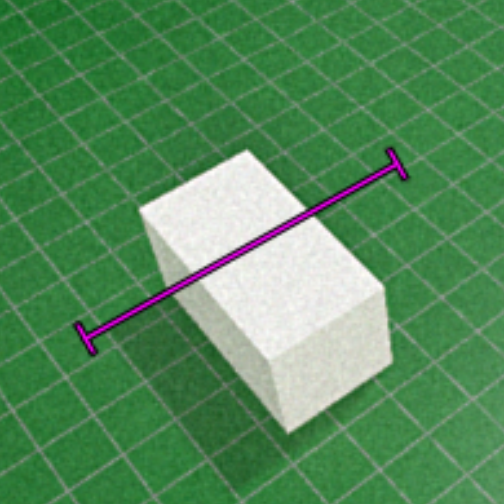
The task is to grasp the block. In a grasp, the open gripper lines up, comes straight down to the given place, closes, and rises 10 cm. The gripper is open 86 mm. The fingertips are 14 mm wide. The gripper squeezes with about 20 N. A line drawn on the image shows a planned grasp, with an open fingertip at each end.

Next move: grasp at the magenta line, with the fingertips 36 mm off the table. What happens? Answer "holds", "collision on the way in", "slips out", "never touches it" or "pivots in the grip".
never touches it
